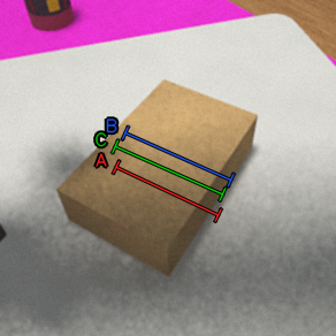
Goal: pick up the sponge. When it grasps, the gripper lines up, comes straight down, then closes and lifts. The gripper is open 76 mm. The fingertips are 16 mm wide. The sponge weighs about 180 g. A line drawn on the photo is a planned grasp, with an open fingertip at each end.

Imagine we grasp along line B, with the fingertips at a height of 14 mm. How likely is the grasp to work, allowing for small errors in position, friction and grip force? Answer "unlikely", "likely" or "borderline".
likely
